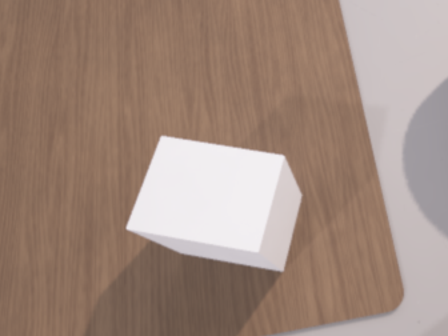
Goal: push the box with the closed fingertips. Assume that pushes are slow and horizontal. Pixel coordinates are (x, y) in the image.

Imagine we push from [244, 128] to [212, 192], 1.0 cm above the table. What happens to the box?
It slides, and turns counterclockwise by about 15° (seen from above).
